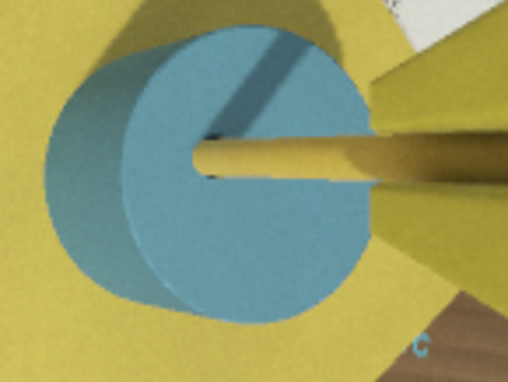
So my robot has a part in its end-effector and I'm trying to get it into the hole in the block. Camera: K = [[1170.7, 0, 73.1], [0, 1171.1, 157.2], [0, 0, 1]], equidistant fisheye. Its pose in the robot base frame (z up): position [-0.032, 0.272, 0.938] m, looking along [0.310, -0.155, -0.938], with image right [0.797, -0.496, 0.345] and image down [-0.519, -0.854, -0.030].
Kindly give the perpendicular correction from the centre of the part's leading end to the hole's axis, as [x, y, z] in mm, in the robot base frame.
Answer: [1.4, -0.6, 0.0]
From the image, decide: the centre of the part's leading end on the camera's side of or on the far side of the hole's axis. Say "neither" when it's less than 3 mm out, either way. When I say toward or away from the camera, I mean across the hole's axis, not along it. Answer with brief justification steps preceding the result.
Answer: Leading end at (207, 157), hole at (216, 156)
Gap along the axis ≈ 0.2 mm
Pushed straight in, it lands at (206, 157)
Its miss has a component of 10.4 px towards the camera
Scale that way ≈ 6.81 px/mm
Offset = 10.4 / 6.81 = 1.5 mm
Answer: neither
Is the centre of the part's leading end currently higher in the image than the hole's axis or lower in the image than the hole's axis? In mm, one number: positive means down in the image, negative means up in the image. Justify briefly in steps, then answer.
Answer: Leading end at (207, 157), hole at (216, 156)
Gap along the axis ≈ 0.2 mm
Pushed straight in, it lands at (206, 157)
Its miss has a component of 0.7 px down in the image
Scale that way ≈ 7.67 px/mm
Offset = 0.7 / 7.67 = 0.1 mm
Answer: 0.1
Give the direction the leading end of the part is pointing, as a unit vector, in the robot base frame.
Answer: [0.02, 0.03, -1.00]
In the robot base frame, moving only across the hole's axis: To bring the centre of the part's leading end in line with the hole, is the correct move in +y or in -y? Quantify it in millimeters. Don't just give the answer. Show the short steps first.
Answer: Move down in the image ≈ -0.1 mm, along [-0.47, -0.88, 0.00]
Move away from the camera ≈ 1.5 mm, along [0.88, -0.47, 0.00]
y: -0.1 × -0.88 + 1.5 × -0.47 = -0.6 mm
Answer: -y, 0.6 mm
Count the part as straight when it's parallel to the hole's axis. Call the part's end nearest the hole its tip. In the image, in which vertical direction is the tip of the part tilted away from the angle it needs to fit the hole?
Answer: Up
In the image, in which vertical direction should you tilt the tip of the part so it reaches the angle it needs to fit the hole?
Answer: Down
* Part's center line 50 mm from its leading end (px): (448, 157)
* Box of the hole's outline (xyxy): [197, 134, 236, 178]
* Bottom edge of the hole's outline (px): (218, 178)
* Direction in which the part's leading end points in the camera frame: [-0.35, 0.00, 0.94]
